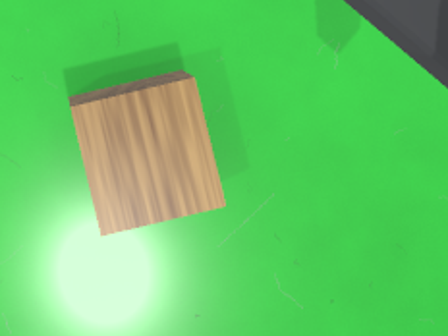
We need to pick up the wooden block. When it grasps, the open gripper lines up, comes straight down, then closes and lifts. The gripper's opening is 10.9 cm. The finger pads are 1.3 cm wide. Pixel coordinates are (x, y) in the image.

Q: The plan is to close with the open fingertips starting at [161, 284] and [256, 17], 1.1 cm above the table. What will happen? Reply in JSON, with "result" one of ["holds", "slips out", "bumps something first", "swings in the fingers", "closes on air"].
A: {"result": "slips out"}
